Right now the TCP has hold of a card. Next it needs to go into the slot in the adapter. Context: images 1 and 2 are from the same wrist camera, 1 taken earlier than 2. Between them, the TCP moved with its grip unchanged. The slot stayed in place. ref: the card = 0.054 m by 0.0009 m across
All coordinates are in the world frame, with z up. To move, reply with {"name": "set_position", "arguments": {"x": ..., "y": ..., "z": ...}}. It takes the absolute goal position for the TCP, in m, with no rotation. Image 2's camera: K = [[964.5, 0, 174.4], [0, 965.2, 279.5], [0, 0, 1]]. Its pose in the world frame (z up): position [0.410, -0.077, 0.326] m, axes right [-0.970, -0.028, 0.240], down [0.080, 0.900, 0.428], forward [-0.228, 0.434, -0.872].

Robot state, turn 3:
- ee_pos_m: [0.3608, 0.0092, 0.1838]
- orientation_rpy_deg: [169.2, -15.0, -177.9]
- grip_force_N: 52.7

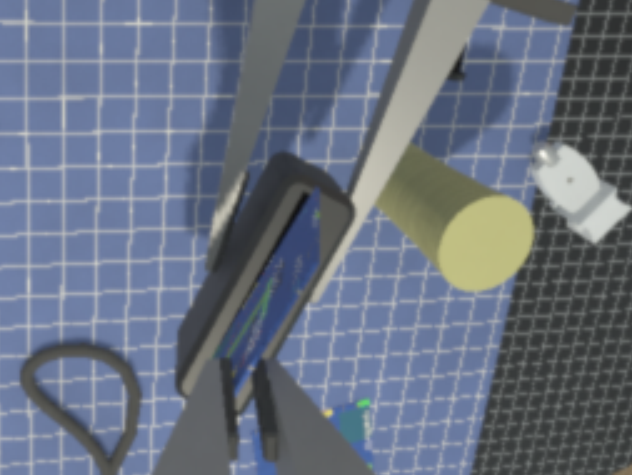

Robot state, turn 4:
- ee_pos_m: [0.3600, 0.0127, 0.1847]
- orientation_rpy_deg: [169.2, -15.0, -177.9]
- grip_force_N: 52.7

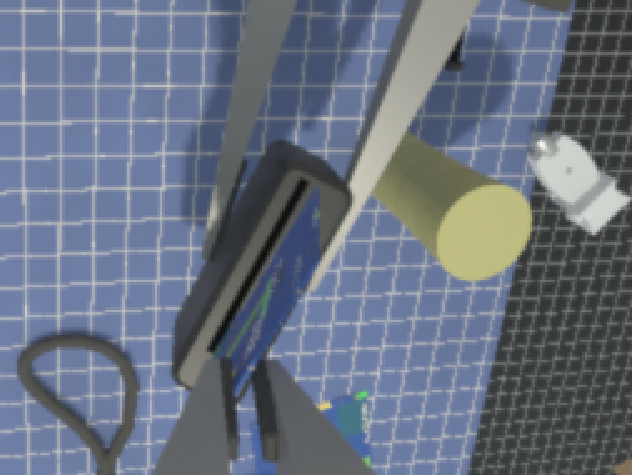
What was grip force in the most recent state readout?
52.7 N

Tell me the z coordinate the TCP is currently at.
0.1847

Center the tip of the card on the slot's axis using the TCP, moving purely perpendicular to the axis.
{"name": "set_position", "arguments": {"x": 0.3603, "y": 0.0159, "z": 0.1852}}

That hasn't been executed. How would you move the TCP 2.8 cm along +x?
{"name": "set_position", "arguments": {"x": 0.3880, "y": 0.0127, "z": 0.1847}}
